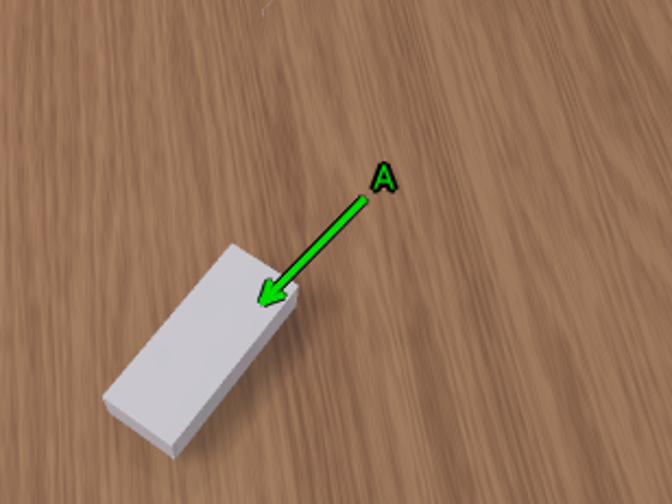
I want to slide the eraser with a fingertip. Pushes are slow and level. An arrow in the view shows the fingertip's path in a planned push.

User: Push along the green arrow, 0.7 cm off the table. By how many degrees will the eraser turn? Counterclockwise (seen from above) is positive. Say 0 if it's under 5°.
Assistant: 0
